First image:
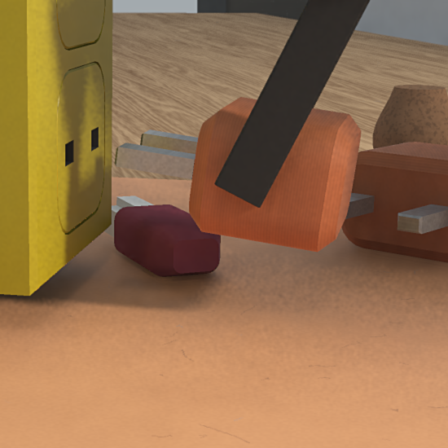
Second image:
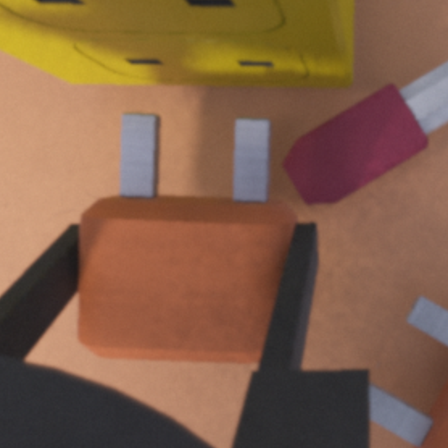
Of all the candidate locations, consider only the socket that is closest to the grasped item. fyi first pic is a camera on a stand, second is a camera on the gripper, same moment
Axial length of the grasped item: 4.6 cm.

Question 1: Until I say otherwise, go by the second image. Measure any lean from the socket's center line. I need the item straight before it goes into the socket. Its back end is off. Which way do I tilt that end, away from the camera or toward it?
Toward the camera.
